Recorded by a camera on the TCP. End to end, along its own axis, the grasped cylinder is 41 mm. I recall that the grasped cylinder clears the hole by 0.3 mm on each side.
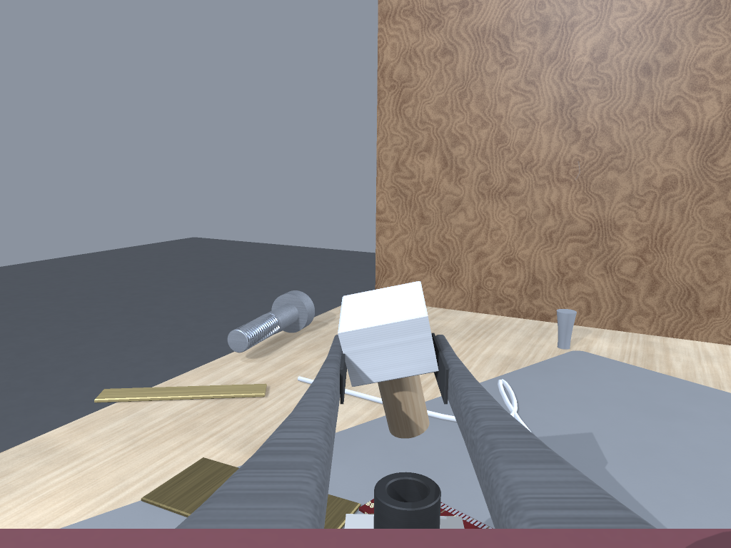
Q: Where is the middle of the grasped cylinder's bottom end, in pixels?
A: (409, 425)
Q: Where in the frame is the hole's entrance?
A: (407, 489)
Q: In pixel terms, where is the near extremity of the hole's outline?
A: (407, 501)
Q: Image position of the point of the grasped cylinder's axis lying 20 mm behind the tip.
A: (396, 368)
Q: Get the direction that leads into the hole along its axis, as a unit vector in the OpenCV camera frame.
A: [-0.01, 0.98, 0.21]
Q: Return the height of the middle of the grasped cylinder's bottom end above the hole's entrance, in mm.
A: 21.4
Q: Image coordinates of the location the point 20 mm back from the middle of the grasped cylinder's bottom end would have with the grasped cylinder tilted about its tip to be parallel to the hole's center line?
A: (410, 362)
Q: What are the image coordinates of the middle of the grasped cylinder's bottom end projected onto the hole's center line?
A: (409, 425)
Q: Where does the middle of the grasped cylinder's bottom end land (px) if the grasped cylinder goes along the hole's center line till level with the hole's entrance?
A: (407, 489)
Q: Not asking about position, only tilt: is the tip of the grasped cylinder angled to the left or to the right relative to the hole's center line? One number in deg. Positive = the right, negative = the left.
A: 12
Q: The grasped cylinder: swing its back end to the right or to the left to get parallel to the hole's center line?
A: Right
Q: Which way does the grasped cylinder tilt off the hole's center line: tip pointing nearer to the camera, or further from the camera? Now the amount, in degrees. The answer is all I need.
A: 11° further
